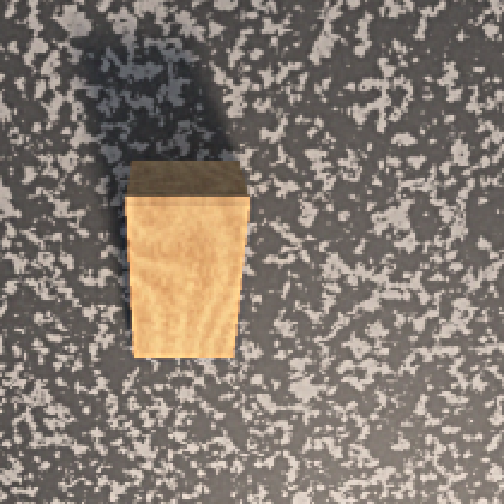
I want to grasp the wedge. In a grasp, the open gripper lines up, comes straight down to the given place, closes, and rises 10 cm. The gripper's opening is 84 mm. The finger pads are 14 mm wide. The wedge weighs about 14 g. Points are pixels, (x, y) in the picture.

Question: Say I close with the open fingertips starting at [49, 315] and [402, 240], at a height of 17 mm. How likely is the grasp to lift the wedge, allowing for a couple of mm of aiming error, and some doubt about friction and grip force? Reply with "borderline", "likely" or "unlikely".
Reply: borderline
